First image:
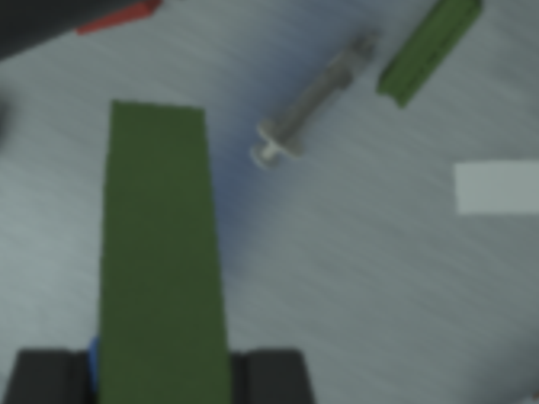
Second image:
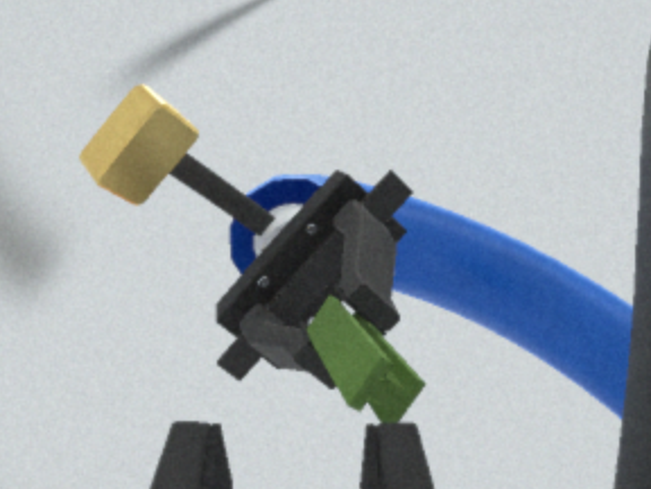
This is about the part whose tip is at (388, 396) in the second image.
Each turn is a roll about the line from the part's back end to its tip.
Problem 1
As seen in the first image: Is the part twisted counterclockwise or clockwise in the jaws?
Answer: Clockwise
